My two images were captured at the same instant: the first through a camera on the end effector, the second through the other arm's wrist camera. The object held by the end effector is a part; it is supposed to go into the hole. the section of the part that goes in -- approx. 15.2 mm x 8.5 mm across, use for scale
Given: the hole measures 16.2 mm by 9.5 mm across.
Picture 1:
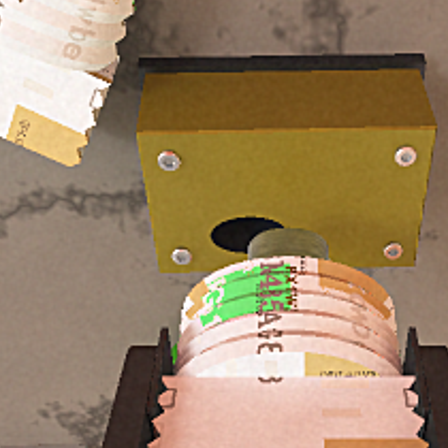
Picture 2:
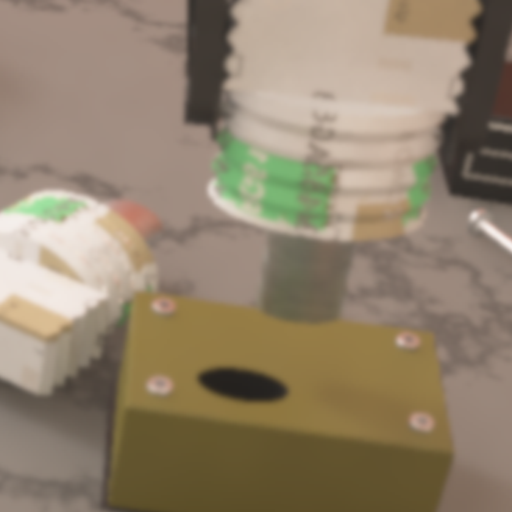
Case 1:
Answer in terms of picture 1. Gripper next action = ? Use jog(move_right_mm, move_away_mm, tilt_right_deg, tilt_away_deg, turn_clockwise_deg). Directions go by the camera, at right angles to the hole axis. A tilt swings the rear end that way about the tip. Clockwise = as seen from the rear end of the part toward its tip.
jog(-7.8, 6.8, 3, 4, 0)
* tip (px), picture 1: [288, 245]
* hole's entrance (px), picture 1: [249, 235]
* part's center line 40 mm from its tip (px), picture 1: [288, 395]
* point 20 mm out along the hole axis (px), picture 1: [250, 301]
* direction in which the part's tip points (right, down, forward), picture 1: [-0.01, -0.71, 0.71]
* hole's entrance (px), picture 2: [242, 384]
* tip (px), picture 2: [298, 310]
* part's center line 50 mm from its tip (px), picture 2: [344, 41]
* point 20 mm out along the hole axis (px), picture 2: [263, 290]
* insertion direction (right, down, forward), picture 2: [-0.13, 0.84, 0.53]
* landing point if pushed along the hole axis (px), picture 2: [285, 366]
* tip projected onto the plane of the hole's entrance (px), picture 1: [285, 207]

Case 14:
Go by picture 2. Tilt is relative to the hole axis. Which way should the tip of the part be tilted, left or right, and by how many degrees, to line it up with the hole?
Left, 3 degrees

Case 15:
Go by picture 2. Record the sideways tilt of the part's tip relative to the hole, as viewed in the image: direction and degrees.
Right, 3°
